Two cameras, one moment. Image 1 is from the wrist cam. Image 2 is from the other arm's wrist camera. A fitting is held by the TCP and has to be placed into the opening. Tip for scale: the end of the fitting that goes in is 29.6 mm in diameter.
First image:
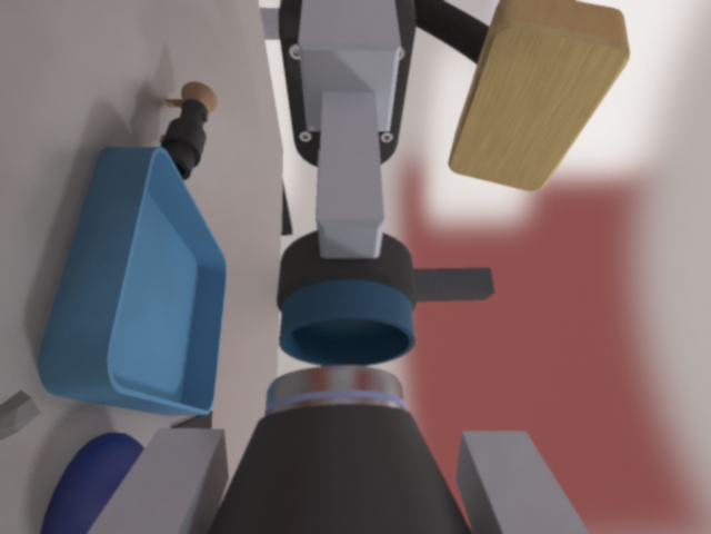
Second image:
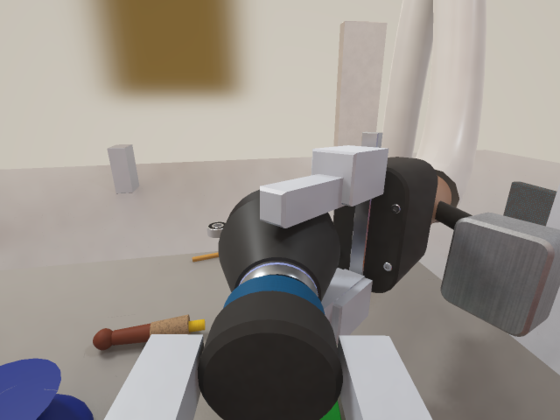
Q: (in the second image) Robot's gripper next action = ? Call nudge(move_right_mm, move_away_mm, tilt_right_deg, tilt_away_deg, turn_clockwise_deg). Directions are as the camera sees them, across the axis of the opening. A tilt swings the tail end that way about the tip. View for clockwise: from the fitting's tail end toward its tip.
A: nudge(-1.0, -2.8, 0, 2, 0)
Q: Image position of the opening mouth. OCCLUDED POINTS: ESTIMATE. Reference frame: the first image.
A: [347, 345]
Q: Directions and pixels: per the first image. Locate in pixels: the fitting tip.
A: [335, 385]
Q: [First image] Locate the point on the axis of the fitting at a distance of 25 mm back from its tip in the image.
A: [338, 521]
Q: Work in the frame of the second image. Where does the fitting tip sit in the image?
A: [277, 309]
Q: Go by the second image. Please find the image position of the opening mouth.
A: [273, 320]
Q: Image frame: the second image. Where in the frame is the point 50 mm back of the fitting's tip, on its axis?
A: [279, 244]
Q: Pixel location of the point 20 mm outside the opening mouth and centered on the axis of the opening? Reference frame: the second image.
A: [275, 285]
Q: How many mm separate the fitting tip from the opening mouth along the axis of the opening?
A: 9.6 mm
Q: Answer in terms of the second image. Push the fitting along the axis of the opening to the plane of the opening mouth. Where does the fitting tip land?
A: [276, 328]
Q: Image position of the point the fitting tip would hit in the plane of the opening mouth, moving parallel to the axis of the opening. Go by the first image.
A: [335, 344]
